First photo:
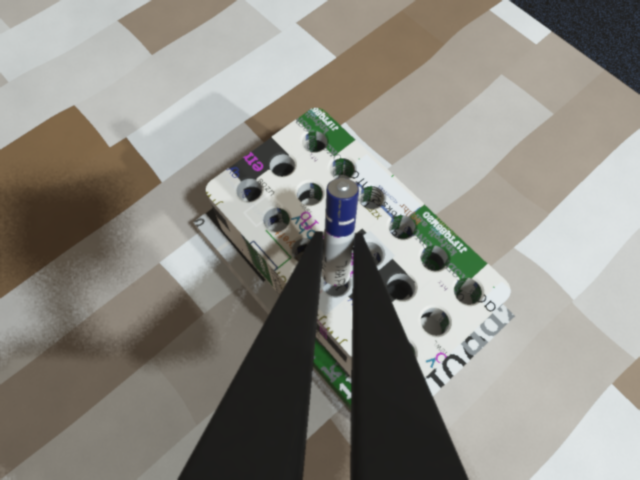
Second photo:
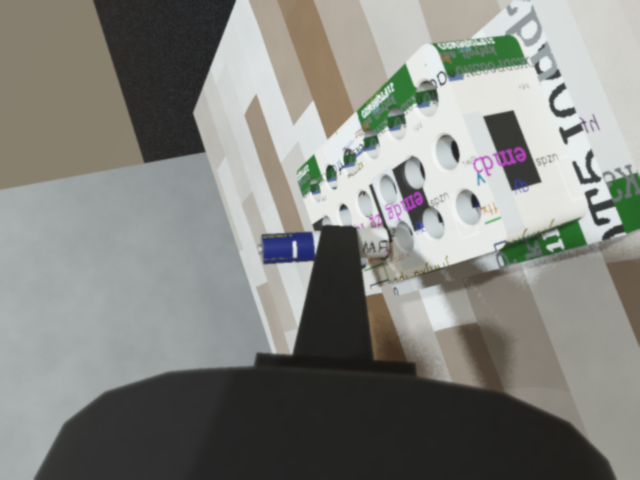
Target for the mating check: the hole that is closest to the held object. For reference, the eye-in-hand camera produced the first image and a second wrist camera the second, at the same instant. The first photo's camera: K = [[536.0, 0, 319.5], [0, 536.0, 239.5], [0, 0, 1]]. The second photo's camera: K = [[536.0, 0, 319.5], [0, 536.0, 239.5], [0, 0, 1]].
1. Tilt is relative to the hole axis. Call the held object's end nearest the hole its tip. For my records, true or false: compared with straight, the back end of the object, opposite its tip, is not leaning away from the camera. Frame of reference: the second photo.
False
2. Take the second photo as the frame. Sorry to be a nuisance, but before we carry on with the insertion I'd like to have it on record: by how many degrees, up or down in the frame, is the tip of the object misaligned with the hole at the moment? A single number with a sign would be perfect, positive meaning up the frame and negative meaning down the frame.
-13.3°
